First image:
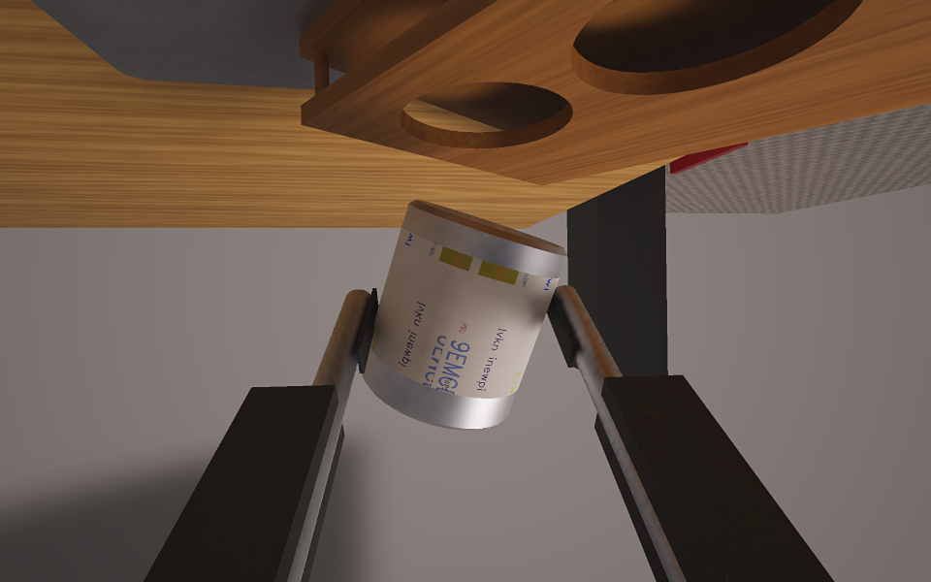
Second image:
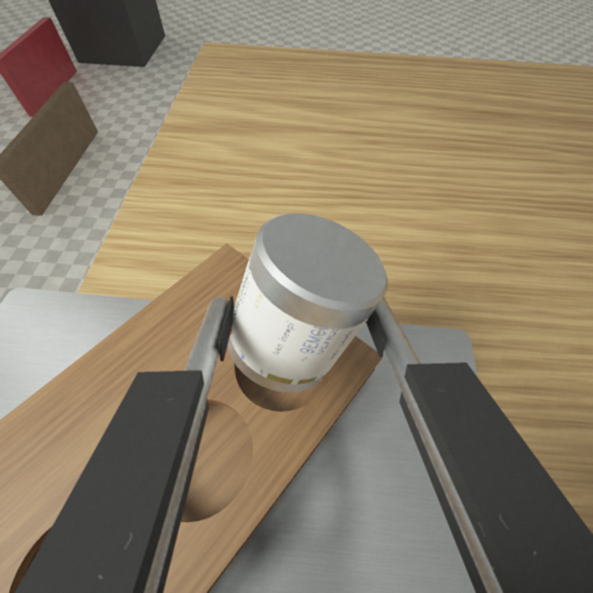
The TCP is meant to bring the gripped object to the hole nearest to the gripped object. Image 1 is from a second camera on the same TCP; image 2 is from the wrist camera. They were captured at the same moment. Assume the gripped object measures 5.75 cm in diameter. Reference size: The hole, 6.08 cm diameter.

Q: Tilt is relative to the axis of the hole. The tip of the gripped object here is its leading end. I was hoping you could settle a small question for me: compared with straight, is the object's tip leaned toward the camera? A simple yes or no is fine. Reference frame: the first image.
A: Yes

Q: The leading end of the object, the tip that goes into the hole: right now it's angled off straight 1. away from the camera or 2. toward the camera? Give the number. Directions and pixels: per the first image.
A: 2

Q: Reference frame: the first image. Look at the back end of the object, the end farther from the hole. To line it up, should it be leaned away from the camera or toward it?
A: Toward it

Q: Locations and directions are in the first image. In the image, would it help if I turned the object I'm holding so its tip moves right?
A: No

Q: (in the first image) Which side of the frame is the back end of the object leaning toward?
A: Left

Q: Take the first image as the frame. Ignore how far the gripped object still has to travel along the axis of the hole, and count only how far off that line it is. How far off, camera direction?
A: 4 mm too close to the camera.

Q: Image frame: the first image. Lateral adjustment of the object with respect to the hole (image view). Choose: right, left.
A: Left
